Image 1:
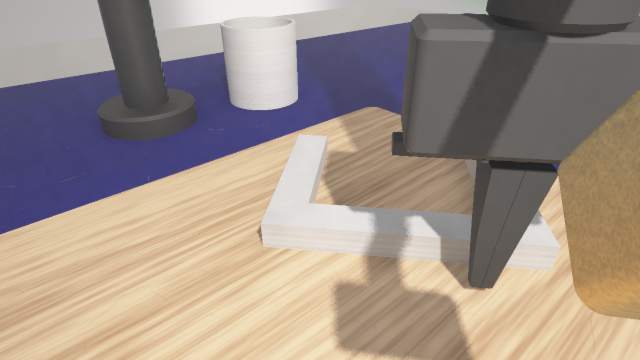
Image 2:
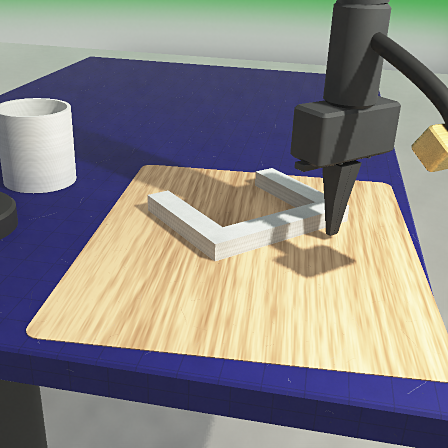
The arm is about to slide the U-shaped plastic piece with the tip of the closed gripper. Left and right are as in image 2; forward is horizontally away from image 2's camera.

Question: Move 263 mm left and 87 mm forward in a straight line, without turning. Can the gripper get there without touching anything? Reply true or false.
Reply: false
